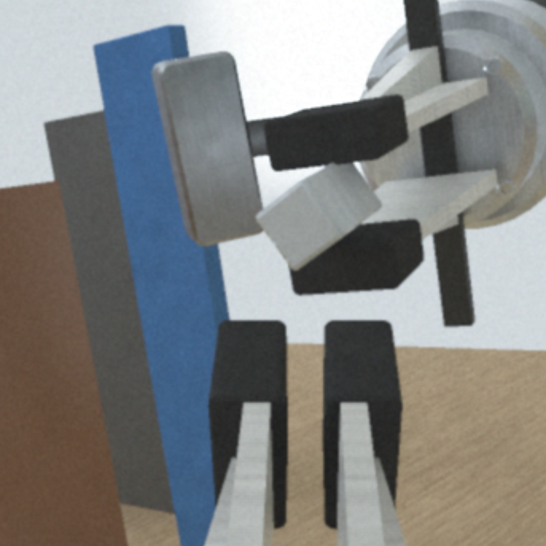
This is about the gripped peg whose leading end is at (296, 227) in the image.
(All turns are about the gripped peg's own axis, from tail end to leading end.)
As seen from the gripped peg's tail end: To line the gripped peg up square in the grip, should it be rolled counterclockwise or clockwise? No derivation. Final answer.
counterclockwise

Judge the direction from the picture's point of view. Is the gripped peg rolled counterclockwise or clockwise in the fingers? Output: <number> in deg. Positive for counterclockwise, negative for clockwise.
28
